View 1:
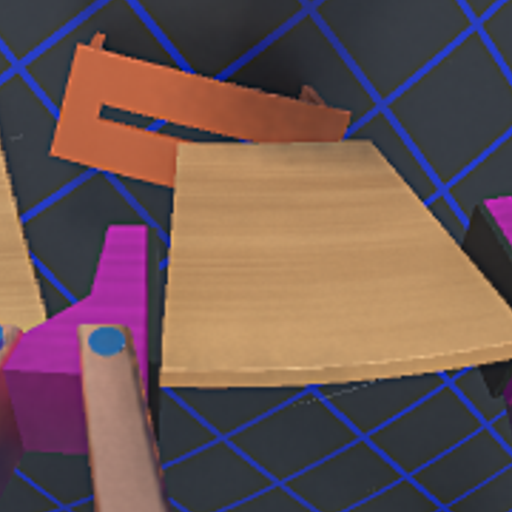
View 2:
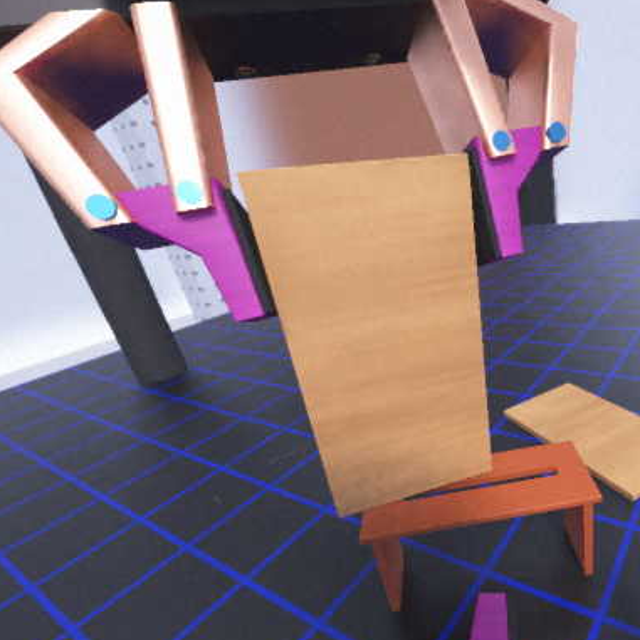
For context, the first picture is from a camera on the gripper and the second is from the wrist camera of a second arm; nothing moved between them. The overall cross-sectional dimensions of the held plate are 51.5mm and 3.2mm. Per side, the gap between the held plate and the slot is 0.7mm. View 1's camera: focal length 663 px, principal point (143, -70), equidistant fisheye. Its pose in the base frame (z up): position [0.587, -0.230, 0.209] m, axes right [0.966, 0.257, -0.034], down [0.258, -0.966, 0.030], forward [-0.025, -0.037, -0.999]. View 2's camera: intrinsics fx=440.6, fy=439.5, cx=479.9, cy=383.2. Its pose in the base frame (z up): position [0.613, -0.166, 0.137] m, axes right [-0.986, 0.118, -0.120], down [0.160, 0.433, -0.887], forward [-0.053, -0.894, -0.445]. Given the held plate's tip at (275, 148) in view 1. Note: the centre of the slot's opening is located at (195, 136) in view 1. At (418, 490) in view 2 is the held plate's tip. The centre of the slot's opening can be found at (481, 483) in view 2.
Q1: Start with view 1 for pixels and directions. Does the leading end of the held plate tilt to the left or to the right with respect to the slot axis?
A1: right

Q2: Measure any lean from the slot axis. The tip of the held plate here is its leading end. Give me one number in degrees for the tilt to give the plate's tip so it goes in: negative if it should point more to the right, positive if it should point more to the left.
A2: +2°

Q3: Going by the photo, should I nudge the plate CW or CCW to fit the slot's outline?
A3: Nudge it 15° CW.

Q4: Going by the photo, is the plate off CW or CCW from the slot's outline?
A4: It's off 15° CCW.

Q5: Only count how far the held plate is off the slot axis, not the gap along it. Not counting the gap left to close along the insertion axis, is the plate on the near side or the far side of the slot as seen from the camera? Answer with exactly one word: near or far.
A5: far

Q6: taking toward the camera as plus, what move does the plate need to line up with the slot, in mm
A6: +8.4 mm

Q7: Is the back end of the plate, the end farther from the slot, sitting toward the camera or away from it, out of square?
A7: Toward the camera

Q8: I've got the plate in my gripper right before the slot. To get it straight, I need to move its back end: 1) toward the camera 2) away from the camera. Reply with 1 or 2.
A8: 2

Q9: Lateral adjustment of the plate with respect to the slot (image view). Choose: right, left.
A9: Left

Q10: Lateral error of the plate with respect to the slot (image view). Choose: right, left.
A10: Right
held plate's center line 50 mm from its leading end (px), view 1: (304, 228)
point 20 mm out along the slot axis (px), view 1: (198, 163)
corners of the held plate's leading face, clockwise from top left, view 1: (178, 143), (369, 139), (368, 151), (177, 154)
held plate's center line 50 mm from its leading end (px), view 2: (393, 351)
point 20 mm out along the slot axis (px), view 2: (474, 434)
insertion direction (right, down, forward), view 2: [0.12, 0.89, 0.45]
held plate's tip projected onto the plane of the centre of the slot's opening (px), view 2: (420, 499)
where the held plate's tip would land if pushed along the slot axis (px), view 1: (272, 143)
